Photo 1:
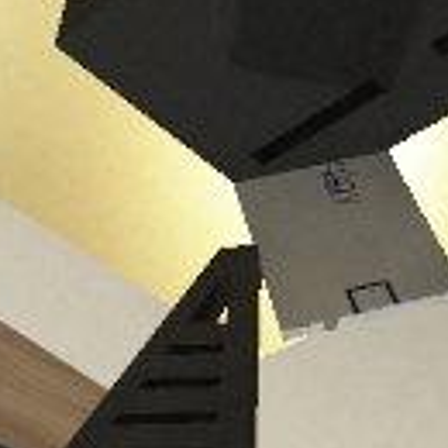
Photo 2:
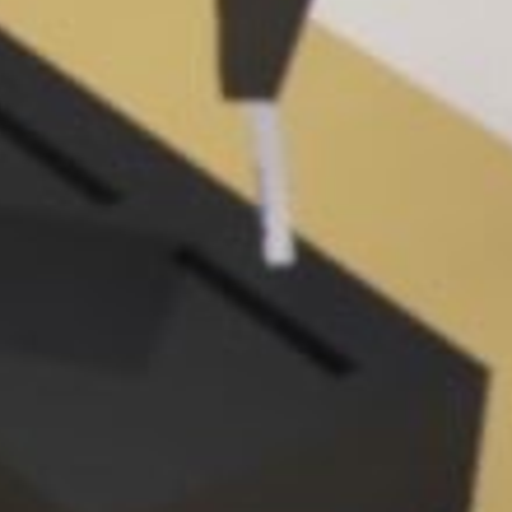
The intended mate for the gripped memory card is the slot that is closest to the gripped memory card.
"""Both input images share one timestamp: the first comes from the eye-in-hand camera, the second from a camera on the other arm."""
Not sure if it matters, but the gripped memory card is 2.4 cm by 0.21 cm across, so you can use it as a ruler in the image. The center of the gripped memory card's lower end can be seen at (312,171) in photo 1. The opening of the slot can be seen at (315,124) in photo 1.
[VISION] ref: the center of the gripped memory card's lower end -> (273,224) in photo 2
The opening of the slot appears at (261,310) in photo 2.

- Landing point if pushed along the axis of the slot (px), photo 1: (312,125)

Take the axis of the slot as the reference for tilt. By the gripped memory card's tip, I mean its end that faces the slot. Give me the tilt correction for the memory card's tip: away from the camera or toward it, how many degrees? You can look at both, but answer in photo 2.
Away from the camera, 14°

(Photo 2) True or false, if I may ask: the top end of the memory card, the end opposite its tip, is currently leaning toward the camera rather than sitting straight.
False
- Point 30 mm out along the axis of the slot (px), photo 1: (314,276)

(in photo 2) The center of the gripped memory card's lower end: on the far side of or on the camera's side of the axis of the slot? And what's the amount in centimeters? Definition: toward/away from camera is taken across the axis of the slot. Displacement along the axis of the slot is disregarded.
0.0 cm
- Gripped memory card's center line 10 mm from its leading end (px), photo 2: (262,121)

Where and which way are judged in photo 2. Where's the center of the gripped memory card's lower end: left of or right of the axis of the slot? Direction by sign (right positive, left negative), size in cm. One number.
0.0

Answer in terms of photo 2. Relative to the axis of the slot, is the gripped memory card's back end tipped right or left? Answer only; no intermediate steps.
Left

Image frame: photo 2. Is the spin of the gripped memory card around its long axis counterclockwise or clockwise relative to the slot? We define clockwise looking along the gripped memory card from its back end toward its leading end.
Clockwise
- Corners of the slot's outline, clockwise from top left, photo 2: (164,254), (191,244), (362,368), (335,379)
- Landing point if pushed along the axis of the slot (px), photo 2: (264,312)
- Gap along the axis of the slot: 1.0 cm
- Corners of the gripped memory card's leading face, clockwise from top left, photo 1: (233,182), (388,149), (388,161), (234,194)
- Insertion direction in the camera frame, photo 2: [-0.01, 0.85, 0.52]
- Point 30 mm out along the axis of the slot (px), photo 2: (288,33)

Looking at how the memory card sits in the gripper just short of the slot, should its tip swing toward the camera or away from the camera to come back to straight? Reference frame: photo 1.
Its tip should swing 11° toward the camera.

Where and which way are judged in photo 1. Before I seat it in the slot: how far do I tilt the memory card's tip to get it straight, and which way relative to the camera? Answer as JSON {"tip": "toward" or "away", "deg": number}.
{"tip": "toward", "deg": 11}
